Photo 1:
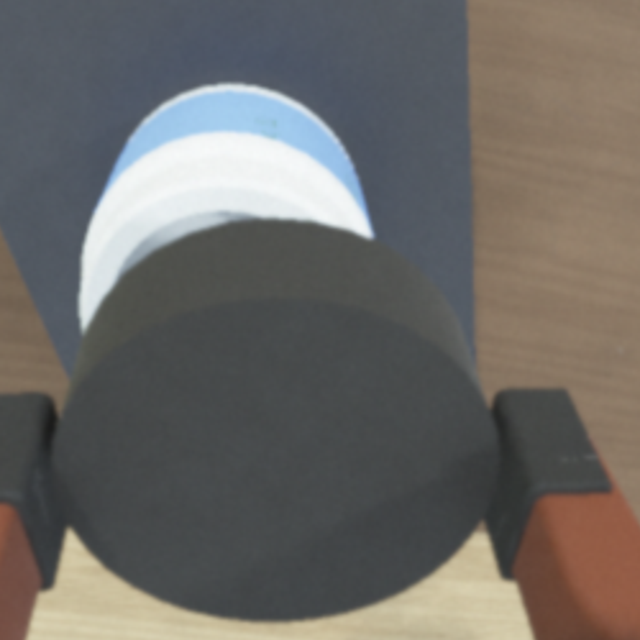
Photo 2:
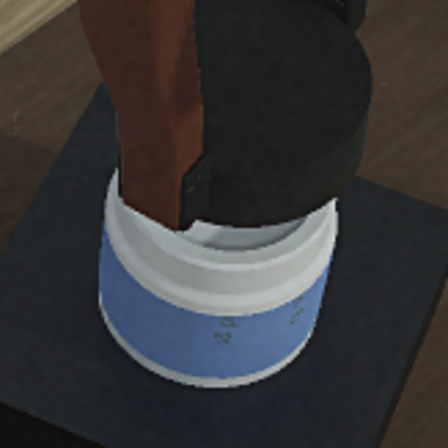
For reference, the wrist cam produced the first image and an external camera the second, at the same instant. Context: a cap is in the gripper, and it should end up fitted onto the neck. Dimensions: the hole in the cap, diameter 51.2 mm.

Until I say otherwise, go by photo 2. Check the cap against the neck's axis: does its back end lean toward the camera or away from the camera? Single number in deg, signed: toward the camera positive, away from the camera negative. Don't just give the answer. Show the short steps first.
If it were straight, the cap would be seen about 39° from end-on
It's seen about 40° from end-on
Its back end leans 40 - 39 = 1° away from the camera, so its leading end points toward the camera
So: -1
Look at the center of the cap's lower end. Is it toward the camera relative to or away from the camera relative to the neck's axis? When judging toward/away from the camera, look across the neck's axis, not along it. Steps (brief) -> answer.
Photo 2: leading end at (239, 130), neck at (227, 177)
Photo 1: leading end at (276, 404), neck at (231, 332)
Let g be the gap along the axis, d the offset away from photo 2's camera, and s the offset to the right in photo 2
s ≈ 1.0 mm
In photo 2 it looks 10.6 mm out along the axis: 0.61 g + 0.79 d = 10.6
In photo 1 it looks 6.9 mm across the axis (right is positive): -0.86 d - 0.51 s = 6.9
Solving: g = 28.5 mm, d = -8.6 mm
So: toward
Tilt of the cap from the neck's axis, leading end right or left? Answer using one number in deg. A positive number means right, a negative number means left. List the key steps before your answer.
Leading end at (239, 130)
10 mm back along its center line: (242, 100)
If it were straight, that would be at (244, 101)
The difference has a component of 3.0 px left
At about 4.69 px/mm, that's 3.0 / 4.69 = 0.6 mm
Its back end leans asin(0.6 / 10) = 3° that way, so its leading end points right
So: 3
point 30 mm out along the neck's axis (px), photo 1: (223, 437)
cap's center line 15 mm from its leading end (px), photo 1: (278, 478)
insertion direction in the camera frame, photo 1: [-0.04, -0.67, 0.74]
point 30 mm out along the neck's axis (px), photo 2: (241, 95)
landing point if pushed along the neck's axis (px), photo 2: (226, 207)
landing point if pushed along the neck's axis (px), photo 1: (274, 307)
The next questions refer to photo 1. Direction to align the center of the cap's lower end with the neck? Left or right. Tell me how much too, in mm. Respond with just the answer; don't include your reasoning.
left, 7.2 mm
